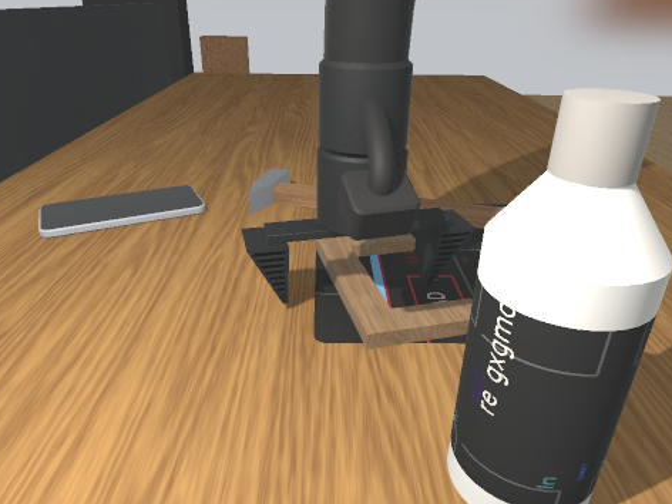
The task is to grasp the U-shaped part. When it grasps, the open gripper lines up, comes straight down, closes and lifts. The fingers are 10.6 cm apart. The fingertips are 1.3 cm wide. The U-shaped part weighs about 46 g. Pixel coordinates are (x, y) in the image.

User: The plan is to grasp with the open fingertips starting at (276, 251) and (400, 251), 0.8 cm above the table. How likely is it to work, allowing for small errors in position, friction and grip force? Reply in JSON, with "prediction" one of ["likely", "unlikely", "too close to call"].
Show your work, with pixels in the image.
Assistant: Way in: clear.
The fingers overlap it by 0.3 cm from their tips.
Width at the pads: 2.7 cm
Once gripped, the pads press on it about 10° from head-on.
Weight: about 46 g
Center of mass: (375, 279), 5.1 cm horizontally from the middle of where it's gripped
The pads can hold that.
Answer: {"prediction": "likely"}
